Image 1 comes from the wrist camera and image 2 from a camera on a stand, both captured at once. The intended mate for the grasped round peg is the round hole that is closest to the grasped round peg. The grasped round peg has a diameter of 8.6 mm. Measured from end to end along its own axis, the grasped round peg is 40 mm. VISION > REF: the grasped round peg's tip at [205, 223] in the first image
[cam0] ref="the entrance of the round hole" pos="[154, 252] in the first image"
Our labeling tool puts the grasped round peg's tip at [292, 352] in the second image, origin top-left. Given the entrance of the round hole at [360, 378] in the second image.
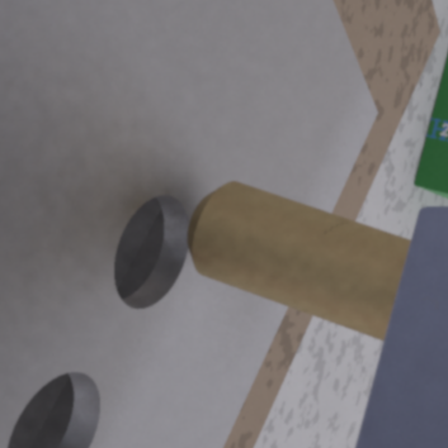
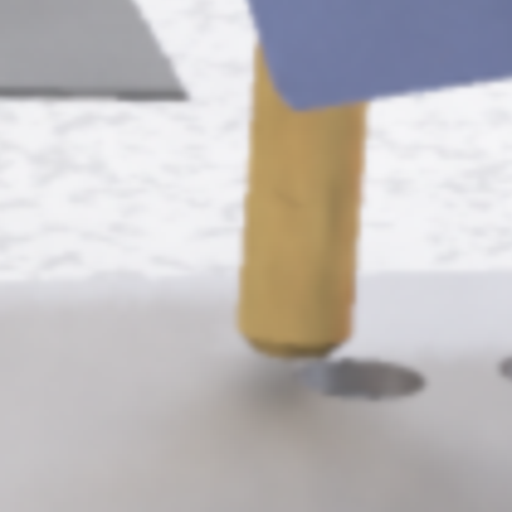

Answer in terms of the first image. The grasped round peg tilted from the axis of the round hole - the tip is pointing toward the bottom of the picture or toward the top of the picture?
up

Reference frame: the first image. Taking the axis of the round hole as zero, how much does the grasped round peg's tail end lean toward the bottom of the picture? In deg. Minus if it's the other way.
3

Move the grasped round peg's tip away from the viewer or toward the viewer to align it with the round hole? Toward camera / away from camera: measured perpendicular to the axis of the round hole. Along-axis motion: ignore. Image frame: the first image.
toward

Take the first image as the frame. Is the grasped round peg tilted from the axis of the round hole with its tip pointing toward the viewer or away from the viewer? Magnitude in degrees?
4° toward

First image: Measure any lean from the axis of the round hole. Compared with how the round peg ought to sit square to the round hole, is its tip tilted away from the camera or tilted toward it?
Toward it
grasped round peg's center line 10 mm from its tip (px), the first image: [310, 259]
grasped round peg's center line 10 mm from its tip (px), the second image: [302, 219]
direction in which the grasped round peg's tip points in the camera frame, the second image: [-0.07, 0.97, 0.25]
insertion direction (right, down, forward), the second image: [-0.06, 0.94, 0.34]
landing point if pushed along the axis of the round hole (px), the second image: [291, 369]
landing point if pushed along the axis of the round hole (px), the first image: [191, 219]
